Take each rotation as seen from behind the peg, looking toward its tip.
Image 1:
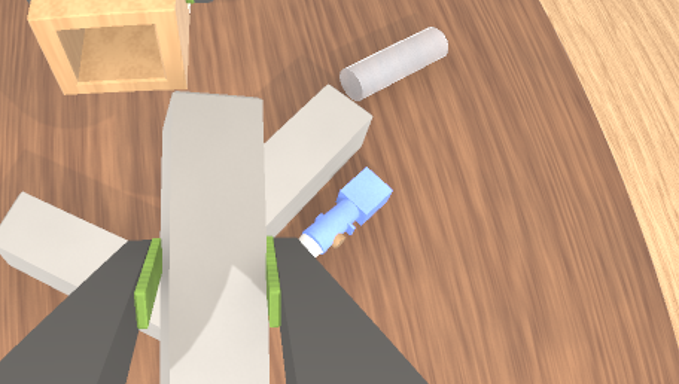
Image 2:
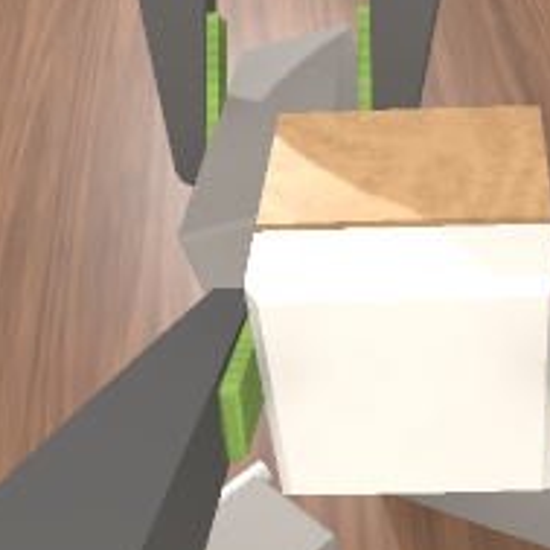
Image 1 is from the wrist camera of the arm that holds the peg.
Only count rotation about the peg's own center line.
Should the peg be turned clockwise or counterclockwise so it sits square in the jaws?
counterclockwise
